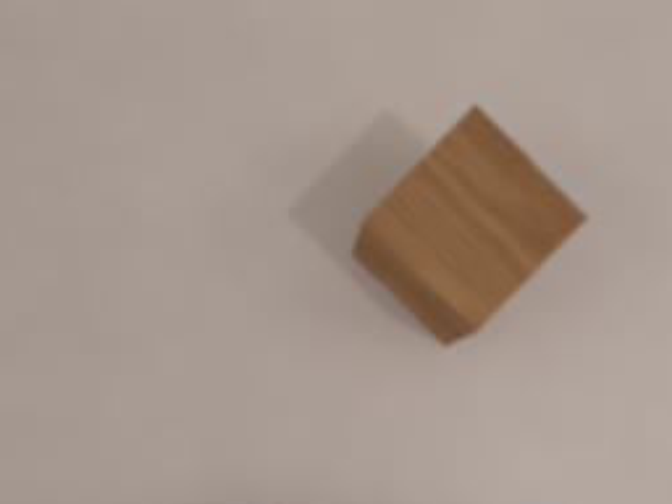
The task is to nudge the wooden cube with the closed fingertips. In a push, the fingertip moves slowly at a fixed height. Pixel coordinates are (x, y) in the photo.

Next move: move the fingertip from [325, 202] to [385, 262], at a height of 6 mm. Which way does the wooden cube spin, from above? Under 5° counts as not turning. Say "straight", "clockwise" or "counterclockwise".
counterclockwise
